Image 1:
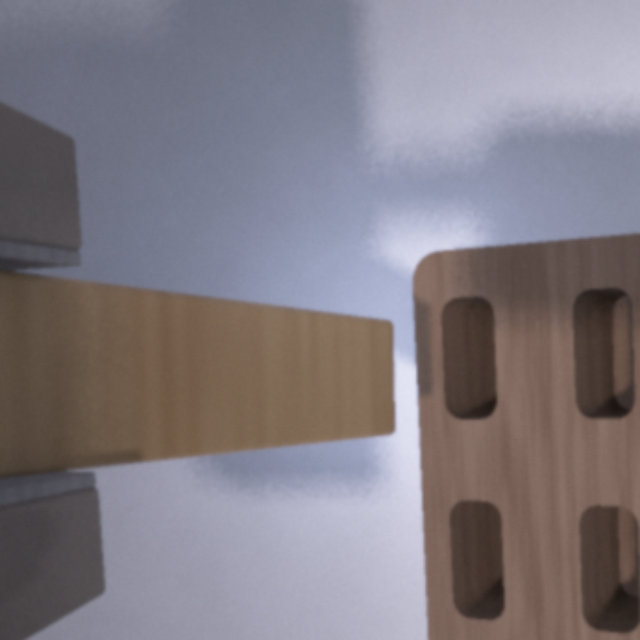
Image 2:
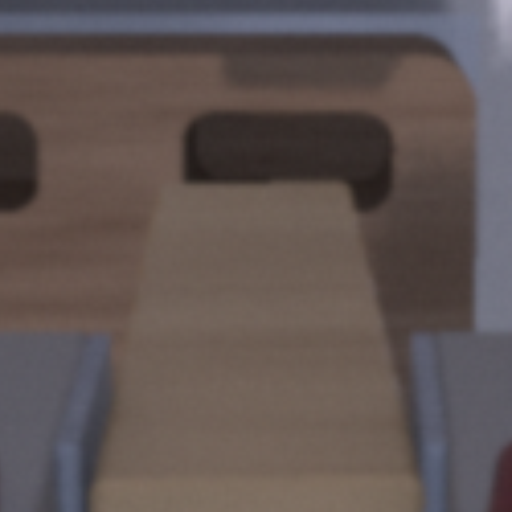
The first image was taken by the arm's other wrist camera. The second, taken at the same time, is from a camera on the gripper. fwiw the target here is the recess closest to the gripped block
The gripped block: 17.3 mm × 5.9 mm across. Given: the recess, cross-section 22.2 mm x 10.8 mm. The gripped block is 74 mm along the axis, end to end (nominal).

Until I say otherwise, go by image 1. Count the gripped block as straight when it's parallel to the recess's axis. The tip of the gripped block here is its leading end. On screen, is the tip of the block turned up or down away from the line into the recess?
down
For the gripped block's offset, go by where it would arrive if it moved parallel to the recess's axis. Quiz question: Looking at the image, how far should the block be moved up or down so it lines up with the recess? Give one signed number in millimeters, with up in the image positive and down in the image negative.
+2.4 mm
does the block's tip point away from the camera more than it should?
yes
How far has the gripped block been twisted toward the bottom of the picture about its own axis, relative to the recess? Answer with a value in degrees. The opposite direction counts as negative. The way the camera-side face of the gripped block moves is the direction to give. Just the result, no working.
0
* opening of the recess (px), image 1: (469, 358)
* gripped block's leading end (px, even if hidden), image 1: (379, 377)
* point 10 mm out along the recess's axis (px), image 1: (441, 359)
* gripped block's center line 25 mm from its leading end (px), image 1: (272, 376)
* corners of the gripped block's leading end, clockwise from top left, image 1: (364, 324), (392, 323), (394, 431), (367, 431)
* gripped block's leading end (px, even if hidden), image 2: (254, 214)
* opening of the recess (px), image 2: (287, 162)
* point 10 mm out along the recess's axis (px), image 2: (285, 178)
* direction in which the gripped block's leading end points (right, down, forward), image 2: [-0.04, -0.19, 0.98]
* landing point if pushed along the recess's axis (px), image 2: (265, 163)
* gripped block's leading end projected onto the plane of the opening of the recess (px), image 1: (470, 371)
